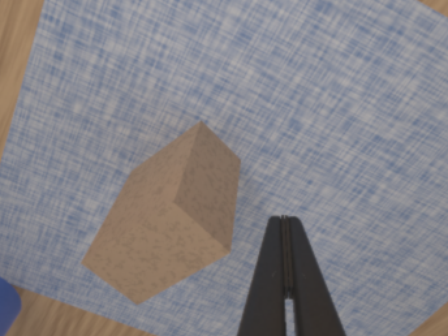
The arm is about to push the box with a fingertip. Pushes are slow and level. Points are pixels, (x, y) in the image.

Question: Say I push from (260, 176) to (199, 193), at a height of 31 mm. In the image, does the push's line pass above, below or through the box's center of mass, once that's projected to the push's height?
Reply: Through it

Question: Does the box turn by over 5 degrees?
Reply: No.
